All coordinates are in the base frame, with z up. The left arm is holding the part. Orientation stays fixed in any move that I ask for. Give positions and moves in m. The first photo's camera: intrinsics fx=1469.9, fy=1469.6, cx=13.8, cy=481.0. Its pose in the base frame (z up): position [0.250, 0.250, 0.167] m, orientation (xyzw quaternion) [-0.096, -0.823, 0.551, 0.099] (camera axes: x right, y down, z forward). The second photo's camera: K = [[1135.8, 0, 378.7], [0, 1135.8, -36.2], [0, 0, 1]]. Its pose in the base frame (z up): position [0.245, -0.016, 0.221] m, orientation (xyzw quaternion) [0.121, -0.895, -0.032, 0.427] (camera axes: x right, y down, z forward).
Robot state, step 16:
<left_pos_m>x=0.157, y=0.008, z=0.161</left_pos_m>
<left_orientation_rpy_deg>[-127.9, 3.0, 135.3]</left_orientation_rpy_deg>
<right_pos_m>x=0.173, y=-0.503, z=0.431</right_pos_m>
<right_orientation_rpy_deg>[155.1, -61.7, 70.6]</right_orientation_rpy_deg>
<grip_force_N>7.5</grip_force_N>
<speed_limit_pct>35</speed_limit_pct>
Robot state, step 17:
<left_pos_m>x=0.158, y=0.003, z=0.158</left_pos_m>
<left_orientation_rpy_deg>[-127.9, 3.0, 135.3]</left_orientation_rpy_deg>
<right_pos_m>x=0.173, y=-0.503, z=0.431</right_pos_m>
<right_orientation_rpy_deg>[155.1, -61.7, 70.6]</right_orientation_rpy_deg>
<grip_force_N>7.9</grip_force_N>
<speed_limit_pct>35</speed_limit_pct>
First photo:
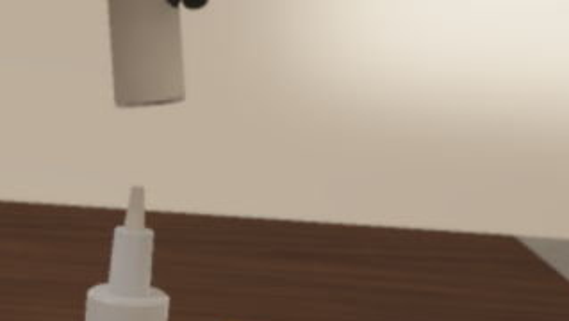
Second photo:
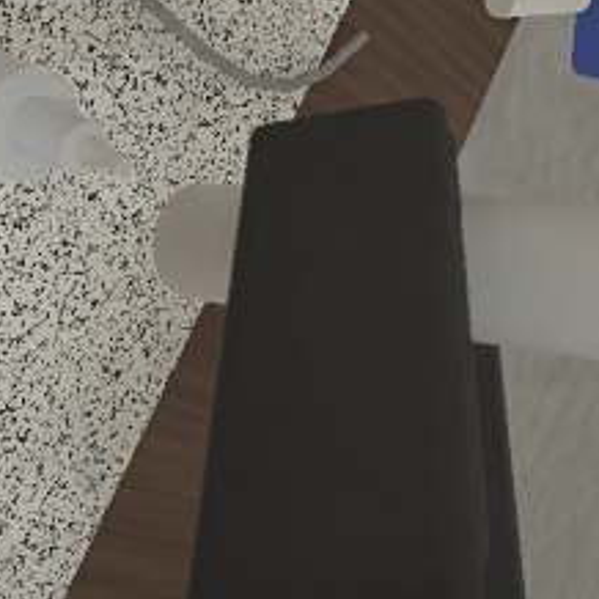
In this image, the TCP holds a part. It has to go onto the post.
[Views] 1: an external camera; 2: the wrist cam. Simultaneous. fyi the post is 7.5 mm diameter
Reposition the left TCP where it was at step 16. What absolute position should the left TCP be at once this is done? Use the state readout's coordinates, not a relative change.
x=0.157, y=0.008, z=0.161
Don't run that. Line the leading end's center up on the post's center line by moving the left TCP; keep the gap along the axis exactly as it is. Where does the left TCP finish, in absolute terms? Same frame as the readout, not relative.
x=0.157, y=-0.001, z=0.158
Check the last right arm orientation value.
[155.1, -61.7, 70.6]
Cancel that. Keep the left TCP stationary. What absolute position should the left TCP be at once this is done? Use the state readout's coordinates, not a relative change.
x=0.158, y=0.003, z=0.158
